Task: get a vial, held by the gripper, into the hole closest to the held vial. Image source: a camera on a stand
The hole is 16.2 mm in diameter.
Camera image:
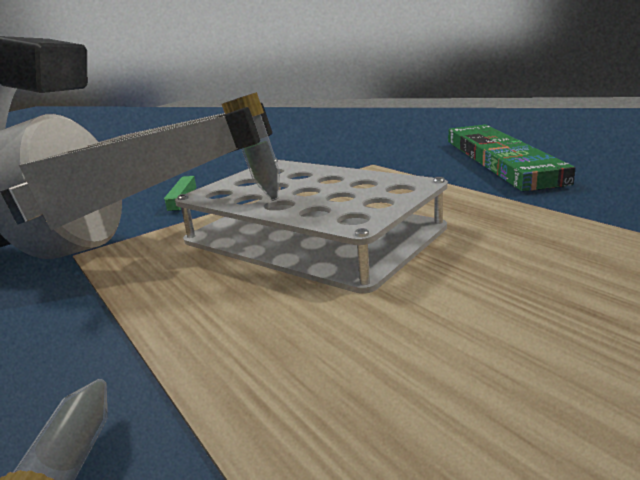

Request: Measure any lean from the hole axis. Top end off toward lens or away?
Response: away
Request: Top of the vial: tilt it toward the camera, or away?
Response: Toward
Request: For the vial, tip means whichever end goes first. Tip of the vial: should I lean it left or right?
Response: Left.
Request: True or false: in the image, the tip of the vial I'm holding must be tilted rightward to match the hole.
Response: False
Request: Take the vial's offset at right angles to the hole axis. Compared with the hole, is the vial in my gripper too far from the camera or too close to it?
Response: It's too far from the camera.
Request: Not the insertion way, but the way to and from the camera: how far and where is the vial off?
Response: 2.8 mm too far from the camera
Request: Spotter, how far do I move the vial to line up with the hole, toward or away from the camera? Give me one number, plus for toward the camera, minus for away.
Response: +2.8 mm
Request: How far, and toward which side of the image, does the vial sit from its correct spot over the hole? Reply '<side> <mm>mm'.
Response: left 2.0mm
